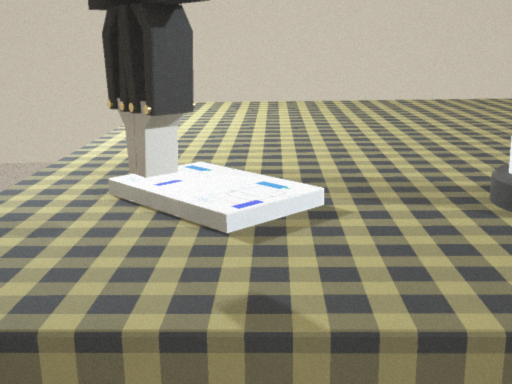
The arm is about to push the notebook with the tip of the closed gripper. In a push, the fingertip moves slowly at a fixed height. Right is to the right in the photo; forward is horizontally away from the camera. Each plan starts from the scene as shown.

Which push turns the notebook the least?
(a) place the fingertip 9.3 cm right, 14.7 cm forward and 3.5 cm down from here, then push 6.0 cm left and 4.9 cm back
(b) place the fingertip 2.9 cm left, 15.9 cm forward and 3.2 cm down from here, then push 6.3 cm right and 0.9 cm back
(a)
